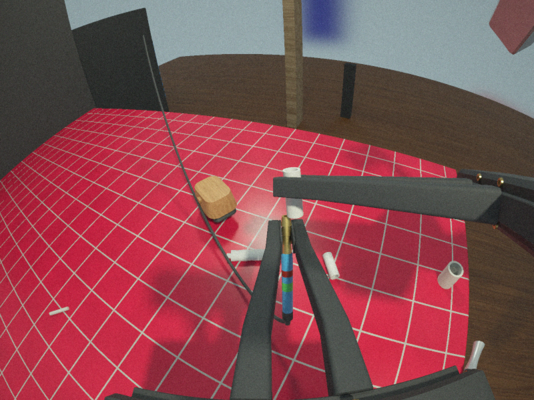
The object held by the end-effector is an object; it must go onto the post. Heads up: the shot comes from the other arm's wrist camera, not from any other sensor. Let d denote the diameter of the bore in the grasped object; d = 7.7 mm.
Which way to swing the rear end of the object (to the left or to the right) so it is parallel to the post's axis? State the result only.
right
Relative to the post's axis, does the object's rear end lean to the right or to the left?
left
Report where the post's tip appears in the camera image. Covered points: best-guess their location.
(286, 216)
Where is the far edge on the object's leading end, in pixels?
(294, 211)
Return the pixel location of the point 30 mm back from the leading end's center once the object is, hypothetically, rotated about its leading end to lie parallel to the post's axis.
(294, 168)
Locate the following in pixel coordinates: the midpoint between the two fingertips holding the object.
(283, 184)
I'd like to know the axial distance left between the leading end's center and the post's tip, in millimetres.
1.7 mm
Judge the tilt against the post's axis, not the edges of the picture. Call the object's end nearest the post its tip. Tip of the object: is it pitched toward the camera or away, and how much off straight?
Away, 8.4°
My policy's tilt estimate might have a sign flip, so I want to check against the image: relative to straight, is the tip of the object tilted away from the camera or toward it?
The tip is tilted away from the camera.
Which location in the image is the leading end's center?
(295, 215)
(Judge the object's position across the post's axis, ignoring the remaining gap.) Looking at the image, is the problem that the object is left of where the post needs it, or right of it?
It's right of it.
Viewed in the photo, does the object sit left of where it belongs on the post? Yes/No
No
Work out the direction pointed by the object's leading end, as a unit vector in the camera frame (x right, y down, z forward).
[0.12, 0.91, 0.39]
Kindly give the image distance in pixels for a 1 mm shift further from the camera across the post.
0.5
